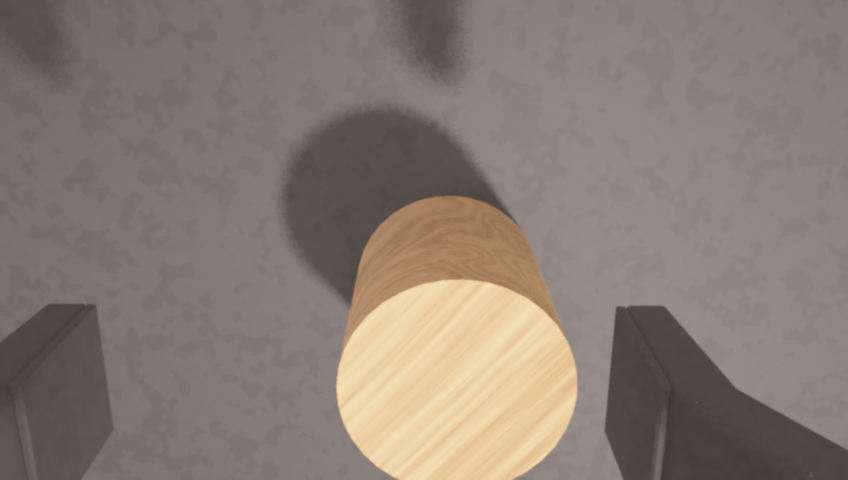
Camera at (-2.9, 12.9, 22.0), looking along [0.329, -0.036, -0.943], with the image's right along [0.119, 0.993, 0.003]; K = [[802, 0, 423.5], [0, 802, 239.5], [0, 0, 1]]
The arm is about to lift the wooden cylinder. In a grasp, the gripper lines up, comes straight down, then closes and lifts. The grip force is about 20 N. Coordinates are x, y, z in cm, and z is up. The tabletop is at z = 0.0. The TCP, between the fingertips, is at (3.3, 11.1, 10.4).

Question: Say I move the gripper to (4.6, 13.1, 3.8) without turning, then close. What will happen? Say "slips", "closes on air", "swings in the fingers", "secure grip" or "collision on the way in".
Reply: secure grip
